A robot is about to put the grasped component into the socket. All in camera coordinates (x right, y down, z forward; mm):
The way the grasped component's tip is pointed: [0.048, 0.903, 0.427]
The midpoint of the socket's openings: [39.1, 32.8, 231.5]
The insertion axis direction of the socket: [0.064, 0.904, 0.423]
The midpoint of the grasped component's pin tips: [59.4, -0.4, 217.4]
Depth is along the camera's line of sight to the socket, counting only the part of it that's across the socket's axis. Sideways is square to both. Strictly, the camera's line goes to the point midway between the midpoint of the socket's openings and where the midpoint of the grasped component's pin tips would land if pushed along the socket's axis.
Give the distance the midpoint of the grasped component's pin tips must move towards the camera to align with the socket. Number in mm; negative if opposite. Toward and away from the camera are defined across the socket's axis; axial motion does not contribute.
6.0
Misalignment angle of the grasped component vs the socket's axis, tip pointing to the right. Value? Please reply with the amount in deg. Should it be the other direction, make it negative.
-0.9
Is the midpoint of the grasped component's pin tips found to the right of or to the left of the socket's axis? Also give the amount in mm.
21.7 mm right
